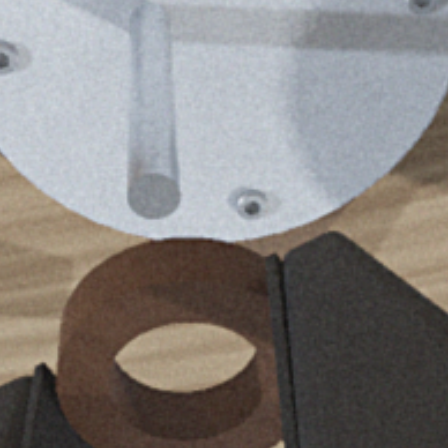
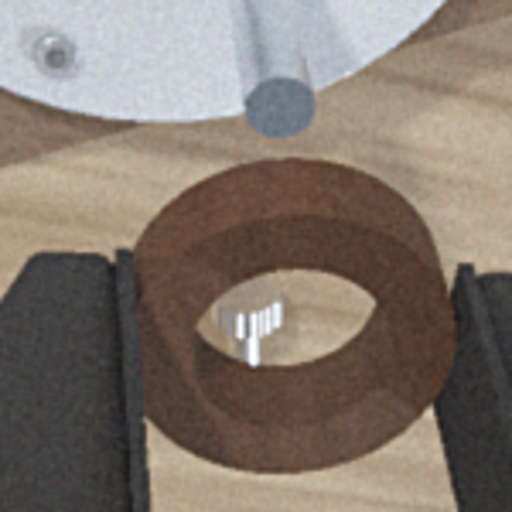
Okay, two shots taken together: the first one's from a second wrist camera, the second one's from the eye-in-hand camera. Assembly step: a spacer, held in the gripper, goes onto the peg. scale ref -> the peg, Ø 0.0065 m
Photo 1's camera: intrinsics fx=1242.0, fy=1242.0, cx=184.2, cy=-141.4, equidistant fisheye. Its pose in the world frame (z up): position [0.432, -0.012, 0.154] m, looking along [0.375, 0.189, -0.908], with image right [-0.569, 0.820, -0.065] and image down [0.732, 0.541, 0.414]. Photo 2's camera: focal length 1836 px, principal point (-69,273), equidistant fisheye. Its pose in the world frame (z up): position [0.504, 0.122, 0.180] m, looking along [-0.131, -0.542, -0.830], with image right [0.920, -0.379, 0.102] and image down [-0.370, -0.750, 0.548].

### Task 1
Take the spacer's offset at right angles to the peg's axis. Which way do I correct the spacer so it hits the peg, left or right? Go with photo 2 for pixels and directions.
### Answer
right

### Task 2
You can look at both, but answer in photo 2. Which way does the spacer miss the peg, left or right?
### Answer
left

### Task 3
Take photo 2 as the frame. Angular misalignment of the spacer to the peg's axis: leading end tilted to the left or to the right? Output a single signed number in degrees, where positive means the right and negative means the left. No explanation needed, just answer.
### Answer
0.2

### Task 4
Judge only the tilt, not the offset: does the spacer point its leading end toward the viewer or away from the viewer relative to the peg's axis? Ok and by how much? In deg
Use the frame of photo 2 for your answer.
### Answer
0.4 degrees away

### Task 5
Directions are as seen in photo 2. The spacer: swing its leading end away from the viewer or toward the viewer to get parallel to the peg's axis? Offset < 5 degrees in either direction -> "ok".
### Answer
ok

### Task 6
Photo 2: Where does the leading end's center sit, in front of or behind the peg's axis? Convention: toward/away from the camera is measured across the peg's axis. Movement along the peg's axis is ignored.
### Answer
In front

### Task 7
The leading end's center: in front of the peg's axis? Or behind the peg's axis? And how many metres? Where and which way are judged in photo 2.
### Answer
0.001 m in front
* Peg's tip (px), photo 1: (153,196)
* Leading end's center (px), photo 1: (184,335)
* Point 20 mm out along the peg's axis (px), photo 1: (156,296)
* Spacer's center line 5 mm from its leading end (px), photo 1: (186,367)
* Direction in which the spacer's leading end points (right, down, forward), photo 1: [-0.04, -0.28, 0.96]
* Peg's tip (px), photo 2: (280,107)
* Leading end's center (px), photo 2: (282,289)
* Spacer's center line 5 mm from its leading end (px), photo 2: (288,330)
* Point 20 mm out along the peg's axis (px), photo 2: (304,240)
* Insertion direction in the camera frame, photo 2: [0.06, -0.60, 0.80]
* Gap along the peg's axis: 0.028 m
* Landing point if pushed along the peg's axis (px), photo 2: (252,98)
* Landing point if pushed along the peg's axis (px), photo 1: (176,191)

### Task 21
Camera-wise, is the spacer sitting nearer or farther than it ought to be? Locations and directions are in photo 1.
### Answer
nearer

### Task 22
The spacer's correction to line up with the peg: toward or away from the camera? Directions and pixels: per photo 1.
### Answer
Away
